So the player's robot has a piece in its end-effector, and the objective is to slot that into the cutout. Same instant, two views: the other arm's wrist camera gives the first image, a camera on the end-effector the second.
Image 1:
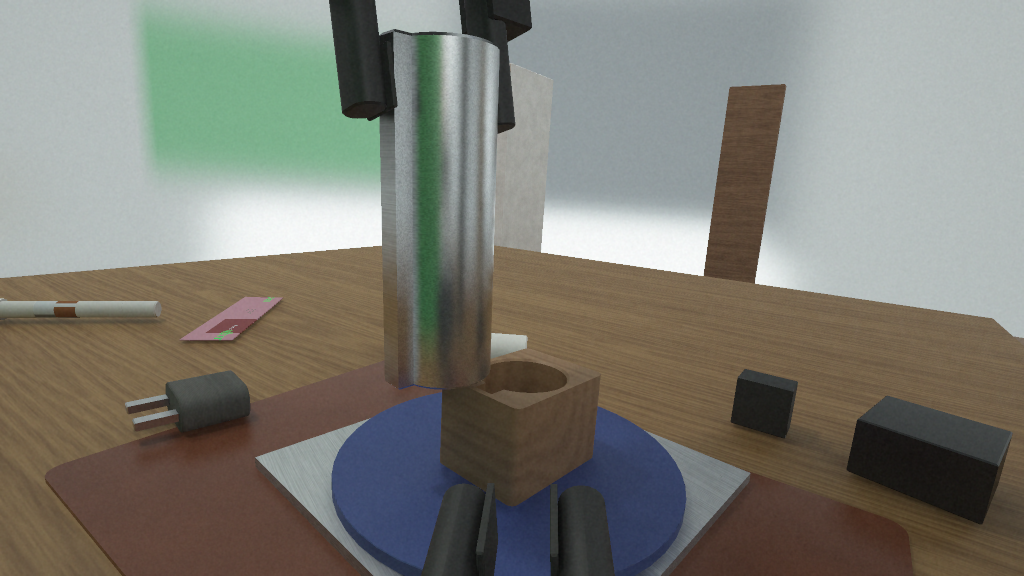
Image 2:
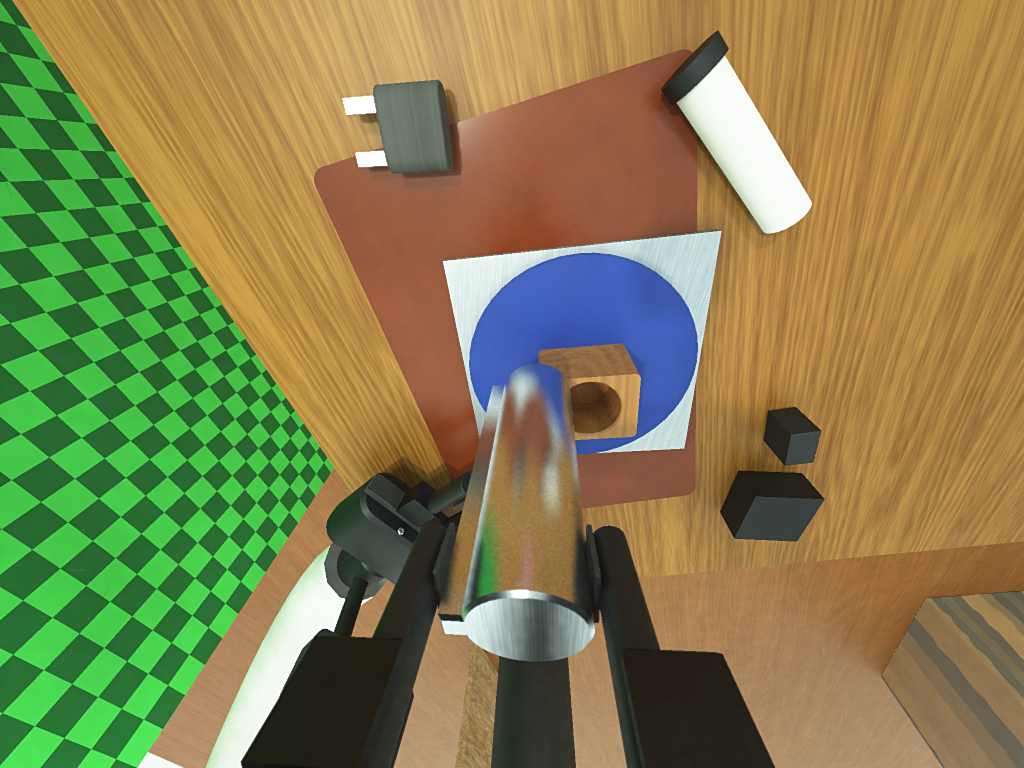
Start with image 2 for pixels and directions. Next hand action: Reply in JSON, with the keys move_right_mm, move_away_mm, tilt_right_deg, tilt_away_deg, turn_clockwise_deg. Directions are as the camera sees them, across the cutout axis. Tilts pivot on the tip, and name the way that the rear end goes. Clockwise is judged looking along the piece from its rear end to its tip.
{"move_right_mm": 28.6, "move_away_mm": 19.3, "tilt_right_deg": 2, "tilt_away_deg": 0, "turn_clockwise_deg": -3}
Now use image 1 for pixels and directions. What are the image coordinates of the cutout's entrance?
[523, 374]
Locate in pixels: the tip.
[444, 371]
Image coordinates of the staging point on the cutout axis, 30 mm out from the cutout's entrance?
[528, 306]
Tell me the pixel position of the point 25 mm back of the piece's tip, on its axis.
[445, 312]
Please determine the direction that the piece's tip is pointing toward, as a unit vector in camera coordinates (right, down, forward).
[-0.04, 0.97, 0.23]
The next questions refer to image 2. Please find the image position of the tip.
[536, 391]
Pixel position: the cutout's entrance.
[589, 409]
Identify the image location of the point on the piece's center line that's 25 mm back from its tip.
[535, 418]
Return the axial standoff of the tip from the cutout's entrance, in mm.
3.1
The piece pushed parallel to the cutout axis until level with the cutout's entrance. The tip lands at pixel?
[536, 388]
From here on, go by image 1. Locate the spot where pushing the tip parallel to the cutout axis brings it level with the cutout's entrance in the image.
[444, 378]
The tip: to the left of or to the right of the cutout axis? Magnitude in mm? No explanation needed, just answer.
33.2 mm left
